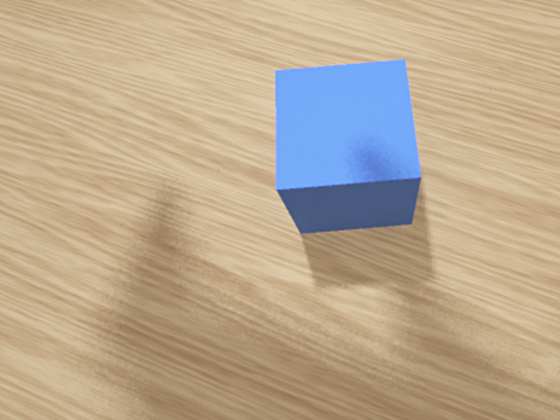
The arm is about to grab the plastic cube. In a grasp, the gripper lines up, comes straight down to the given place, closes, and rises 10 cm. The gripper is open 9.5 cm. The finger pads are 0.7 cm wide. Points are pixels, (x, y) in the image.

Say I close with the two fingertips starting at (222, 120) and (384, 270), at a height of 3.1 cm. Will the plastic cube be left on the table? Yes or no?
Yes
